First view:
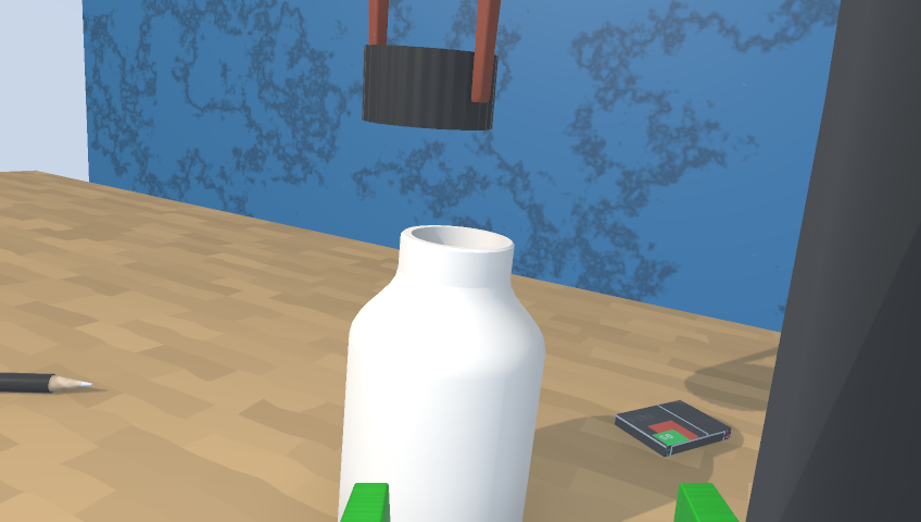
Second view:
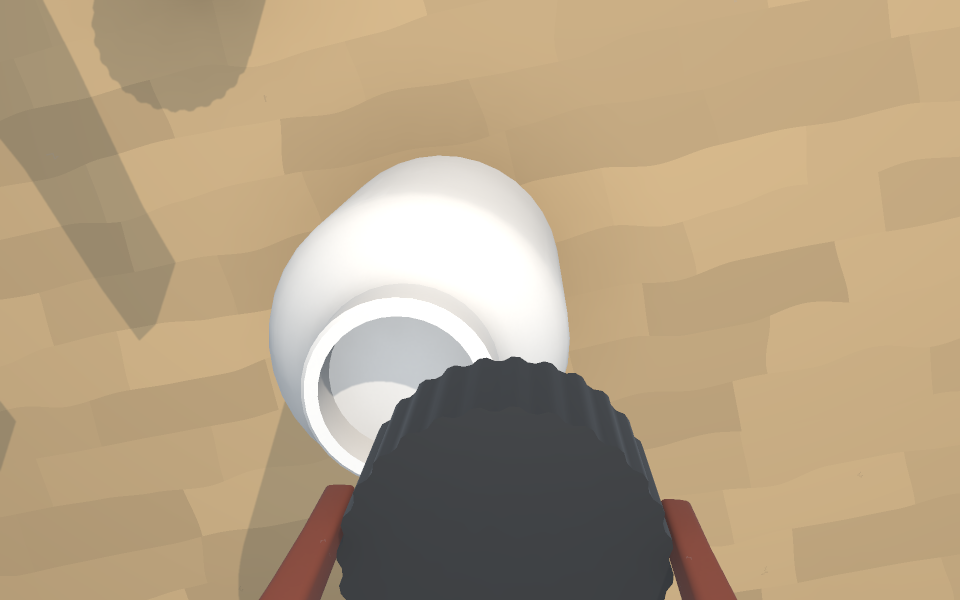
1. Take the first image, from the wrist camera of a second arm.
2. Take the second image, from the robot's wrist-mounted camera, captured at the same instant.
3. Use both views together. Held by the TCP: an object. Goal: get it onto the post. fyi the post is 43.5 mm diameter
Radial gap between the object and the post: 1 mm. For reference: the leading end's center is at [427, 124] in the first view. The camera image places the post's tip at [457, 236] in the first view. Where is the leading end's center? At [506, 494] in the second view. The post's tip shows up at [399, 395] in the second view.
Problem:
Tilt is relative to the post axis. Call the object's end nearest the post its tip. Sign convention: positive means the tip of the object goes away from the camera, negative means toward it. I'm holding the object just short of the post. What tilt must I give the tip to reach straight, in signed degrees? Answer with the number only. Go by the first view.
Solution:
-2
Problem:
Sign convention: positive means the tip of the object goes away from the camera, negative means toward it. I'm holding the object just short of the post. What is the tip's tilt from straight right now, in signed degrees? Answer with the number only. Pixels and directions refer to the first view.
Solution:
2
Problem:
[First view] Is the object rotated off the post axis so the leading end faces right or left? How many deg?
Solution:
1 degree right
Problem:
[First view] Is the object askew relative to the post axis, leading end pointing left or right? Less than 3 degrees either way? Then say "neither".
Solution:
neither
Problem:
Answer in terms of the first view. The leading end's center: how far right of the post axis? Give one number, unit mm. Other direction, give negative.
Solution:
-16
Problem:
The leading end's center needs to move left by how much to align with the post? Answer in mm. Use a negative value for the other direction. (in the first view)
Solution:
-16
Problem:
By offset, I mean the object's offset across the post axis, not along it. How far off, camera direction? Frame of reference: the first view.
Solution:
19 mm too far from the camera.
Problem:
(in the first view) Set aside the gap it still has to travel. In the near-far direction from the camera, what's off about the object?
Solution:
It's too far from the camera.
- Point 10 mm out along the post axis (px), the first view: [460, 210]
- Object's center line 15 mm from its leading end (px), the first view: [429, 84]
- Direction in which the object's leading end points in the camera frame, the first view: [-0.07, 0.96, 0.26]
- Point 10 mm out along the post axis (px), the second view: [393, 412]
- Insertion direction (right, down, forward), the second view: [0.04, -0.25, 0.97]
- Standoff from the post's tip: 40 mm
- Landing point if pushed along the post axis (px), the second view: [509, 414]
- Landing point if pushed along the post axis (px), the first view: [419, 223]
